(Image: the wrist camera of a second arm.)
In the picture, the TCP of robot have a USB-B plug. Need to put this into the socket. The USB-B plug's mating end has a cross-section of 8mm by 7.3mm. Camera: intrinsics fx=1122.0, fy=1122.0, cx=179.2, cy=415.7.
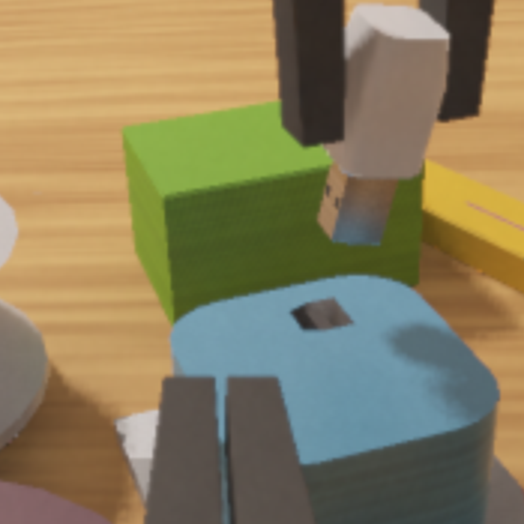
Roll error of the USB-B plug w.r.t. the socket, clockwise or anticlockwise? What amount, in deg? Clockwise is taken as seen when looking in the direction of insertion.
clockwise, 1°

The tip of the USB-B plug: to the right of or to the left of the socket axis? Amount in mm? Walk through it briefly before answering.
Leading end at [346, 230], socket at [320, 315]
Gap along the axis ≈ 13.7 mm
Pushed straight in, it lands at [345, 311]
Its miss has a component of 25.7 px to the right
Scale that way ≈ 6.54 px/mm
Offset = 25.7 / 6.54 = 3.9 mm
So: right, 3.9 mm

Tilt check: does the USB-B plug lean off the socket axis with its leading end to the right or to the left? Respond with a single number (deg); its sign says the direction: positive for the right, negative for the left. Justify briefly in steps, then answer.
Leading end at [346, 230]
30 mm back along its center line: [399, 30]
If it were straight, that would be at [349, 25]
The difference has a component of 50.4 px to the right
At about 7.74 px/mm, that's 50.4 / 7.74 = 6.5 mm
Its top leans asin(6.5 / 30) = 13° that way, so its leading end points to the left
So: -13

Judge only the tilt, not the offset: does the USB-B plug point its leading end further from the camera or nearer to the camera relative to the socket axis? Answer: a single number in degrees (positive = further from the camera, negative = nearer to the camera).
1
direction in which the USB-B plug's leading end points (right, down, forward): [-0.14, 0.77, 0.62]
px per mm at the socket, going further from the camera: 3.4
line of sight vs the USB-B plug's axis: 63°
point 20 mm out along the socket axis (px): [319, 195]
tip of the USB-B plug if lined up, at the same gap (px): [319, 235]
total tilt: 13°
